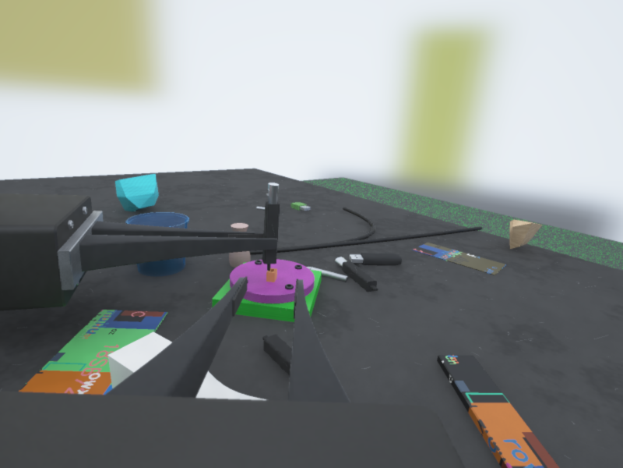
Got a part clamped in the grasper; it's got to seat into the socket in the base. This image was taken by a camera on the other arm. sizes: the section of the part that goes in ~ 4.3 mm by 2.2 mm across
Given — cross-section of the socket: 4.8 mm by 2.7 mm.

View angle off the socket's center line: 66°

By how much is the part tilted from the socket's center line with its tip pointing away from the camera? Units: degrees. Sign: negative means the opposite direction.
-1

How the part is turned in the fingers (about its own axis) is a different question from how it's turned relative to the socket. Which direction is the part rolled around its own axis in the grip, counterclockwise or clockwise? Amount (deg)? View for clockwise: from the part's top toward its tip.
Unclear from this view: probably between 12° clockwise and 72° counterclockwise. A closer look or another angle would help.
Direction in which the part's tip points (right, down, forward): [-0.09, 0.95, 0.29]
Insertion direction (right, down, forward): [-0.06, 0.95, 0.31]

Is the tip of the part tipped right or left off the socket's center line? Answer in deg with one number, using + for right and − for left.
-2
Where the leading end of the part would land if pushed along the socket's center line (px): (268, 270)
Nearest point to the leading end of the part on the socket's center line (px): (271, 270)
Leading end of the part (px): (268, 269)

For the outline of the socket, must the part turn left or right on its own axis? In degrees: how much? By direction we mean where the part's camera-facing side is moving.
Can't tell exactly from this view: somewhere between 80° left and 4° right. I'd look again from closer, or from another side.

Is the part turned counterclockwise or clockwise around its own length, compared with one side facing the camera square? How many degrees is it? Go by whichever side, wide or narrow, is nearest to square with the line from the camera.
Unclear from this view: probably between 39° clockwise and 45° counterclockwise. A closer look or another angle would help.
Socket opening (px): (271, 270)
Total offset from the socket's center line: 0.0027 m
